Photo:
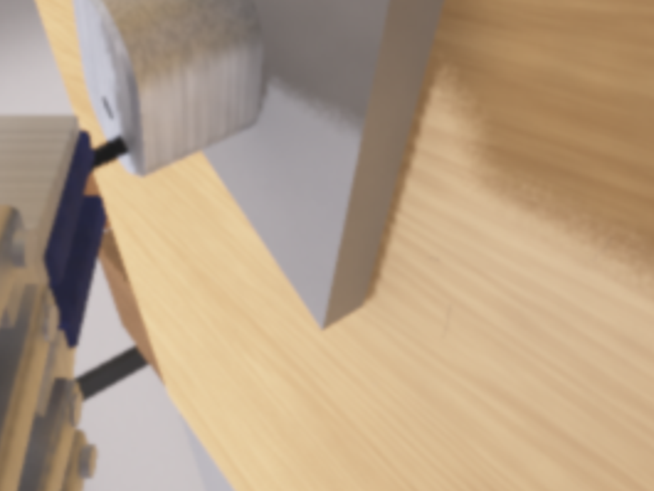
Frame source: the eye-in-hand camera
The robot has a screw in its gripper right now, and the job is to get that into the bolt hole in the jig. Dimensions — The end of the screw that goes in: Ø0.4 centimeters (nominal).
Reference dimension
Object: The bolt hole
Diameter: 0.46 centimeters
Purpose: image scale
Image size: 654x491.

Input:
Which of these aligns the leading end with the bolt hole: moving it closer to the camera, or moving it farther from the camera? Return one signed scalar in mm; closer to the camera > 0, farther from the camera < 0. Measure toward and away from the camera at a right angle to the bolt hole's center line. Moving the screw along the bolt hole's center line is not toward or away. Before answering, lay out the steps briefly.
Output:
Leading end at (124, 143), bolt hole at (107, 107)
Gap along the axis ≈ 0.4 mm
Pushed straight in, it lands at (126, 142)
Its miss has a component of 3.9 px closer to the camera
Scale that way ≈ 1.21 px/mm
Offset = 3.9 / 1.21 = 3.2 mm
So: -3.2
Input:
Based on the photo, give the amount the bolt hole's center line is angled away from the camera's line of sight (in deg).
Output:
79
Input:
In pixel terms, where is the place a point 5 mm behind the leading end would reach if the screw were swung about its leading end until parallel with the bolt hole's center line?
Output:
(96, 155)
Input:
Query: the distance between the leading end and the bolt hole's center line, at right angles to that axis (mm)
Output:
7.5
